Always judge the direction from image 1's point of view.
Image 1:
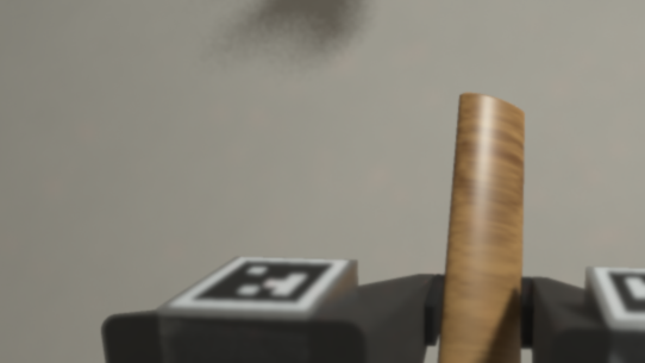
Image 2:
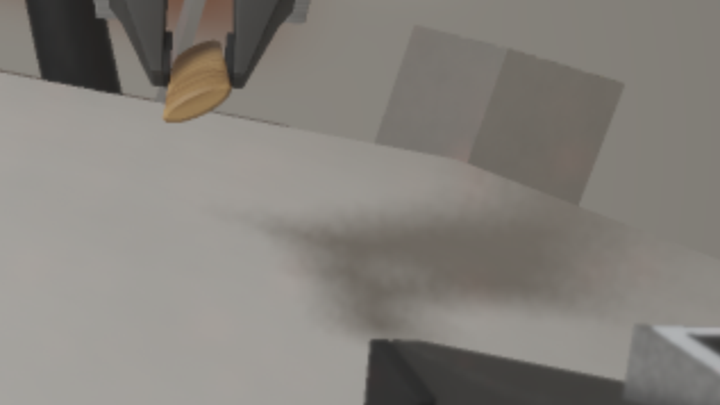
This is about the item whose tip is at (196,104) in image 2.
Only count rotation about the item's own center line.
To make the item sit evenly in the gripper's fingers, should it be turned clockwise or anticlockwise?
anticlockwise
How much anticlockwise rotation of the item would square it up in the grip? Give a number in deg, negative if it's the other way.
+27
